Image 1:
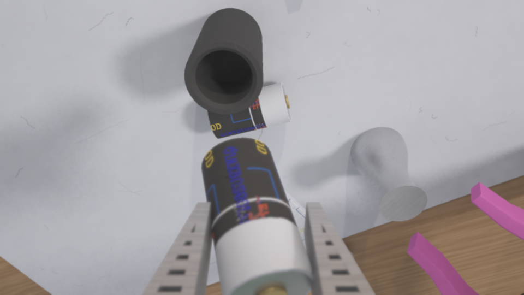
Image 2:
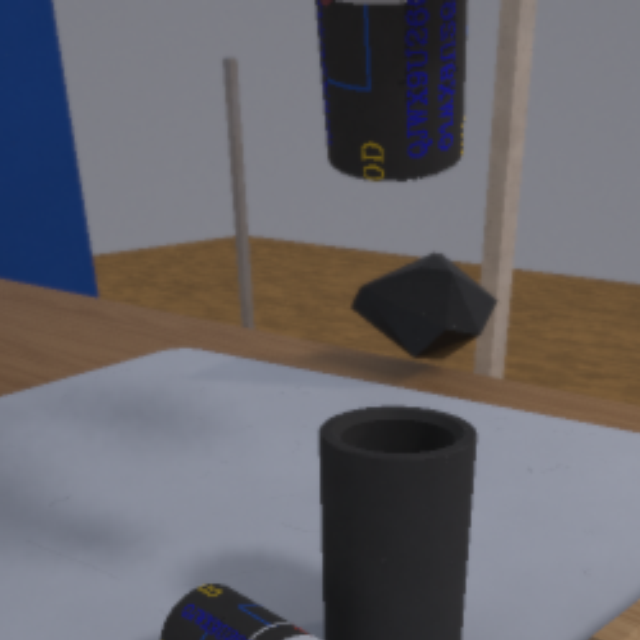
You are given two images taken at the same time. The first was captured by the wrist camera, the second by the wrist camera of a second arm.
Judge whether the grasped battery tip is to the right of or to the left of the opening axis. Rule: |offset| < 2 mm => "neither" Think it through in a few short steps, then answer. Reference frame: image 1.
Tip at x=236, y=163, opening at x=223, y=79
Gap along the axis ≈ 58.3 mm
Pushed straight in, it lands at x=242, y=94
Its miss has a component of 20.5 px right
Scale that way ≈ 2.05 px/mm
Offset = 20.5 / 2.05 = 10.0 mm
Final answer: right

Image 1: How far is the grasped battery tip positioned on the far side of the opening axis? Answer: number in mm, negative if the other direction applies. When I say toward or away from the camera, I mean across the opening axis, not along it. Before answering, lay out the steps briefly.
Image 1: tip at x=236, y=163, opening at x=223, y=79
Image 2: tip at x=395, y=156, opening at x=398, y=429
Let g be the gap along the axis, d the offset away from image 1's camera, and s the offset to the right in image 1
s ≈ 10.0 mm
In image 1 it looks 28.3 mm out along the axis: 0.4 g + 0.91 d - 0.06 s = 28.3
In image 2 it looks 51.4 mm out along the axis: 0.95 g - 0.12 d - 0.3 s = 51.4
Solving: g = 58.1 mm, d = 6.2 mm
Final answer: 6.2

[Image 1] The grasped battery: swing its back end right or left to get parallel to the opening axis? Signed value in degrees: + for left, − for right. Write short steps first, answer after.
Tip at x=236, y=163
30 mm back along its center line: x=254, y=232
If it were straight, that would be at x=231, y=221
The difference has a component of 24.9 px right
At about 3.29 px/mm, that's 24.9 / 3.29 = 7.6 mm
Its back end leans asin(7.6 / 30) = 15° that way, so its tip points left
Final answer: 15

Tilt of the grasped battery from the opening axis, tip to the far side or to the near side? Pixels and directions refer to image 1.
near side

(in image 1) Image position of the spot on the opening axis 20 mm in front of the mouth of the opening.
x=220, y=97

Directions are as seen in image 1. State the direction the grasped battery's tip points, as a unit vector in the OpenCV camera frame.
[-0.22, -0.69, 0.69]

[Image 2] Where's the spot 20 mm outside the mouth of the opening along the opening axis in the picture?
x=400, y=345

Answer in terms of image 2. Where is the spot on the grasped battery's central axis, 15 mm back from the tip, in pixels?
x=393, y=66

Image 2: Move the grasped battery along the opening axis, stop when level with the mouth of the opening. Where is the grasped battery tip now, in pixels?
x=389, y=446
